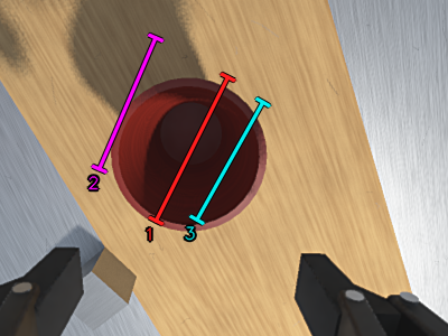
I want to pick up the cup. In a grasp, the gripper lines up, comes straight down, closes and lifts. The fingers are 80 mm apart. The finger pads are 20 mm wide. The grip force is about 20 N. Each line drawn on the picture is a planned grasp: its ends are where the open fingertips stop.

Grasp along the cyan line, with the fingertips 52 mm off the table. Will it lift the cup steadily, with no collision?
Yes
